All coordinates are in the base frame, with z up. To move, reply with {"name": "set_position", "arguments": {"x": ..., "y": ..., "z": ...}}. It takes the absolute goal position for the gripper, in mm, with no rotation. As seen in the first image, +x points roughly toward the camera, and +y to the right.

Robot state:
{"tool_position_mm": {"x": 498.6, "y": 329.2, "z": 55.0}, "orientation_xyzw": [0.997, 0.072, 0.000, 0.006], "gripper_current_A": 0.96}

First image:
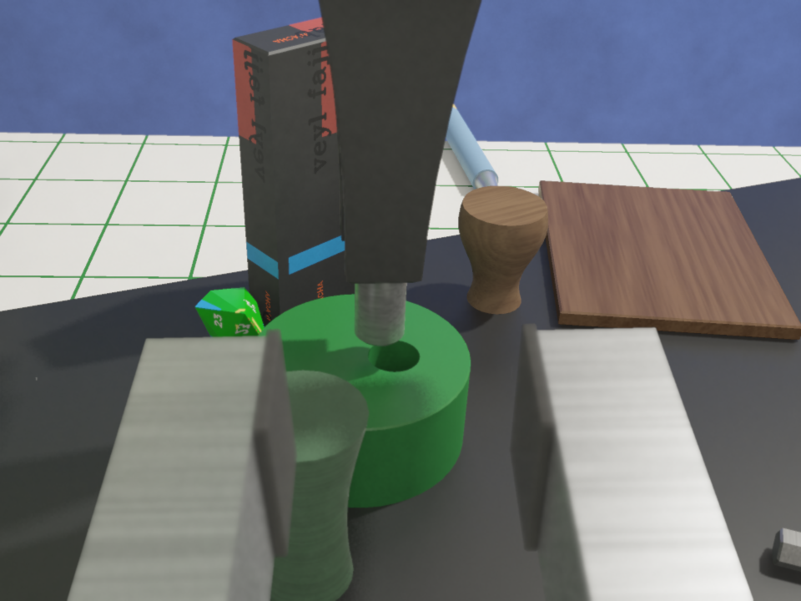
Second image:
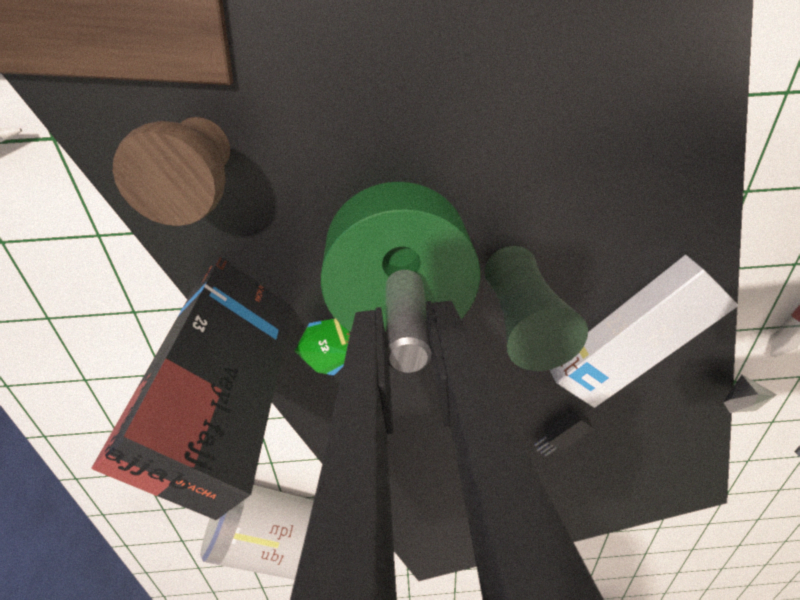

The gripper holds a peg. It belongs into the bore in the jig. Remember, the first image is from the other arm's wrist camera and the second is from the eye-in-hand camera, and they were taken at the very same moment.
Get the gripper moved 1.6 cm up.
{"name": "set_position", "arguments": {"x": 498.6, "y": 329.2, "z": 71.0}}
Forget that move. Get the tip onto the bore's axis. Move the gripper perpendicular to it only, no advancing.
{"name": "set_position", "arguments": {"x": 497.9, "y": 333.1, "z": 55.0}}
